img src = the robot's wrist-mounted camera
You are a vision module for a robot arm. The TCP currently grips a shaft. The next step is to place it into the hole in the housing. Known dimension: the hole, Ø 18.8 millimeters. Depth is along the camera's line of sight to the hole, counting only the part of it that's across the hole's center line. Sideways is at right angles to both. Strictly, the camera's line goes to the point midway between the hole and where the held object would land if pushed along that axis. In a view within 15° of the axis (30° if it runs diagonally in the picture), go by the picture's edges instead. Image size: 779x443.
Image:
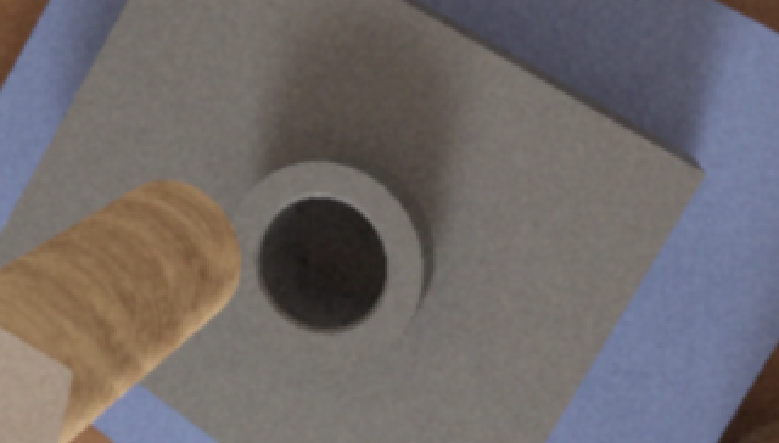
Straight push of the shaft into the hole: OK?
Not yet. Swing the shaft's tail end 4 deg toward the top of the picture and 12 deg toward the viewer, pivoting on its tip. Move the shaft 10.6 mm toward the bottom of the picture and 2.0 mm toward the viewer. Then push it straight in.
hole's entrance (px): (321,263)
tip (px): (174,250)
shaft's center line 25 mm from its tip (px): (62,331)
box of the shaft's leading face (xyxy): [111, 179, 240, 321]
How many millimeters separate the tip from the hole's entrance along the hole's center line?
Can't tell exactly when looking along the axis: probably 31 to 52 mm. A look from the side would help.
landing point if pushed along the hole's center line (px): (271,204)
